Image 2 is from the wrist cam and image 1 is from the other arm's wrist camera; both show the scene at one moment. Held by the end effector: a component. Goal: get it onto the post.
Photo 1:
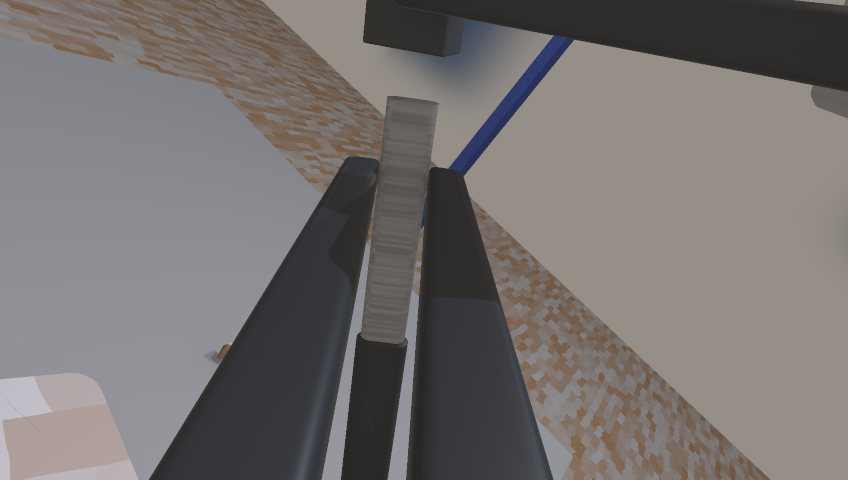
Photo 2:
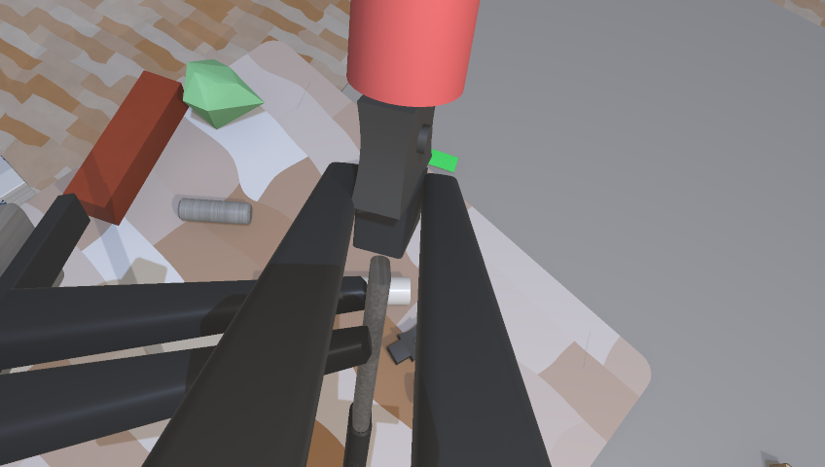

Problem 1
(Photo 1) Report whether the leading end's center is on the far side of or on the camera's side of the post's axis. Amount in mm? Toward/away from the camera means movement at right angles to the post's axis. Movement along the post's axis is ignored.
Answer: far side, 0.6 mm

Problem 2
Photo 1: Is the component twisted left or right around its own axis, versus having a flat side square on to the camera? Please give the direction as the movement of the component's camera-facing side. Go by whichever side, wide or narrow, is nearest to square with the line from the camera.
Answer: left

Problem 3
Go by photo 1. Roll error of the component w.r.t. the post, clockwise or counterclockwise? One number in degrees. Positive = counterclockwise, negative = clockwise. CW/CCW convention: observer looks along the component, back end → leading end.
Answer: -20

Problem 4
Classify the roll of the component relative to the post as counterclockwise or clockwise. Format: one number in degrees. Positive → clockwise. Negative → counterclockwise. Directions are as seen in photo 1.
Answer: 20

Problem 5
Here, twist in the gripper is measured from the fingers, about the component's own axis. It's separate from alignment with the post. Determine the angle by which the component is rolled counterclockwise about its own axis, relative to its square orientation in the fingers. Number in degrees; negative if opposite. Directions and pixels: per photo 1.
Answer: -13
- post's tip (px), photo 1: x=413, y=100
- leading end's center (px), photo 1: x=412, y=48
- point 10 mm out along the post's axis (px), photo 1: x=420, y=43
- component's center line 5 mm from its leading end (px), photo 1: x=415, y=18
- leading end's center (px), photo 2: x=387, y=232
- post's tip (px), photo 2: x=380, y=269
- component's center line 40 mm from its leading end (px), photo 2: x=411, y=34
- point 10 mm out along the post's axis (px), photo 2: x=385, y=231
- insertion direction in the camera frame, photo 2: [-0.13, 0.79, 0.60]
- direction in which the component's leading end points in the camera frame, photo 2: [-0.12, 0.79, 0.60]
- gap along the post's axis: 8.9 mm
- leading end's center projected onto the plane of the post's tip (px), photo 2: x=383, y=265
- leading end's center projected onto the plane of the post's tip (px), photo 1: x=405, y=98

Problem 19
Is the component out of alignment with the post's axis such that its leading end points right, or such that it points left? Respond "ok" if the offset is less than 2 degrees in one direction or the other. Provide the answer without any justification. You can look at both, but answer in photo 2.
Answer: ok

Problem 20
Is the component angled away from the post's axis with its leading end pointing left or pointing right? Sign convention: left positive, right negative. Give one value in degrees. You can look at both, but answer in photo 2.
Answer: -1

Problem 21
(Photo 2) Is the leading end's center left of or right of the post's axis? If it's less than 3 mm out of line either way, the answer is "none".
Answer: none

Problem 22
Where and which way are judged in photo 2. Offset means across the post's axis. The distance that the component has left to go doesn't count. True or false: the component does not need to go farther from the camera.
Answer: True
